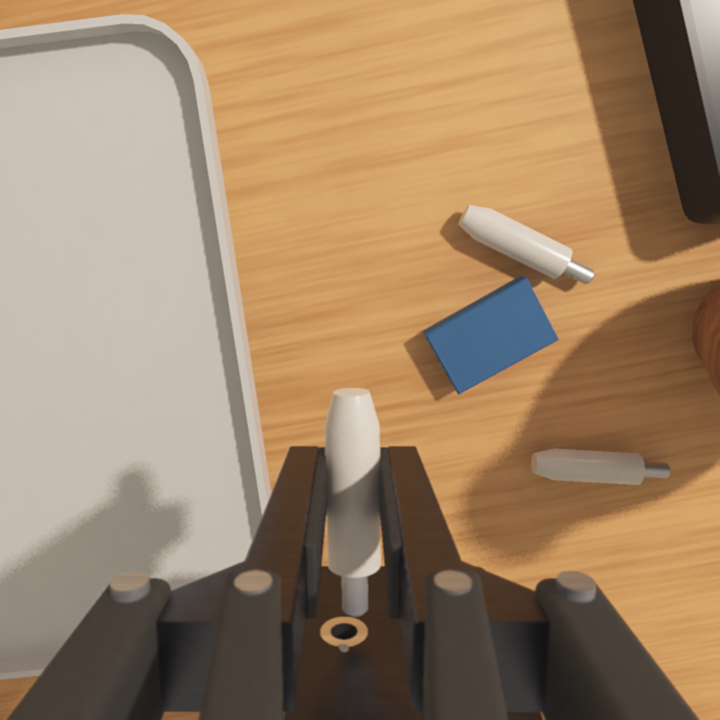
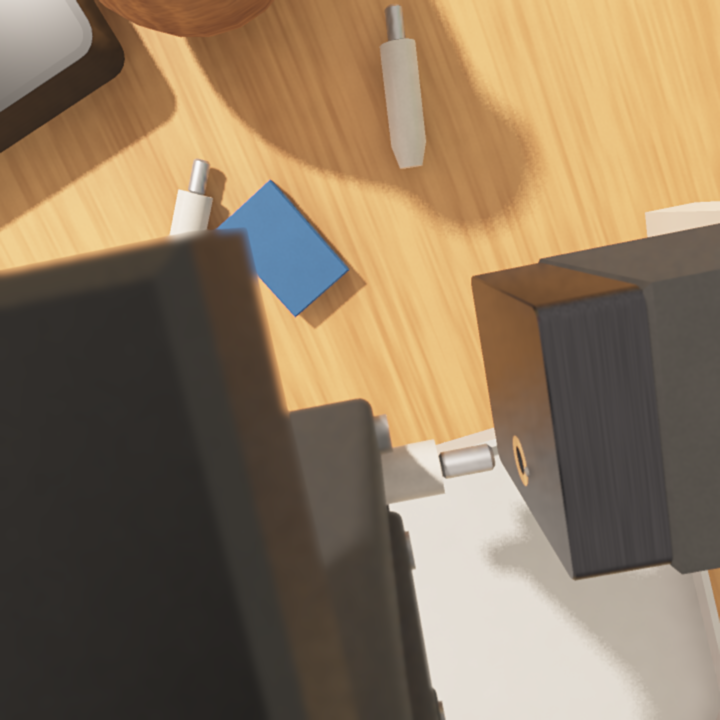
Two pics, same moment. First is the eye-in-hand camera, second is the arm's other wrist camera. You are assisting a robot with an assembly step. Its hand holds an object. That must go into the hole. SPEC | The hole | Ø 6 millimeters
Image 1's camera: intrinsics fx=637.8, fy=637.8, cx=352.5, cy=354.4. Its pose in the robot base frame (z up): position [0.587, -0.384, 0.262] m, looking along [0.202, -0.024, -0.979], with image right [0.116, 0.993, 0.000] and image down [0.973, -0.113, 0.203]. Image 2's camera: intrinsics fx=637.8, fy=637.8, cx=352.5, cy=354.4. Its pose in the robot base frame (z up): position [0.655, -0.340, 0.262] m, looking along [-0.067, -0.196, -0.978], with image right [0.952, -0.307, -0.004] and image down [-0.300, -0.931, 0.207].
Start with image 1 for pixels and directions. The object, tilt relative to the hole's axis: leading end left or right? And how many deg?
1° right
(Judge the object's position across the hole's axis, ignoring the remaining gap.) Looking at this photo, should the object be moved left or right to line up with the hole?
It should be moved left.
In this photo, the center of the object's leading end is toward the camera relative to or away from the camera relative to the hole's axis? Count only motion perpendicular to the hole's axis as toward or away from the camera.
Toward
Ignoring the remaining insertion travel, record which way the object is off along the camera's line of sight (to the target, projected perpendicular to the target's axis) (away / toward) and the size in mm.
Toward, 1.0 mm
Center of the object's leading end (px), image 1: (355, 611)
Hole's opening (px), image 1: (344, 631)
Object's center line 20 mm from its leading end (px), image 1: (353, 523)
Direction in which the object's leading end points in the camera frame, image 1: [0.02, 0.98, 0.18]
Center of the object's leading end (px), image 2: (493, 456)
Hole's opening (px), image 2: (520, 460)
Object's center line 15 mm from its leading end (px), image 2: (419, 470)
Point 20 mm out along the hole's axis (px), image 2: (423, 478)
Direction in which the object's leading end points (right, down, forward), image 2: [0.98, -0.20, -0.07]
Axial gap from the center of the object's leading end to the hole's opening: 5.4 mm
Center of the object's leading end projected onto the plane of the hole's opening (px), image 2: (519, 451)
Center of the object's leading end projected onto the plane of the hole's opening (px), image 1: (355, 634)
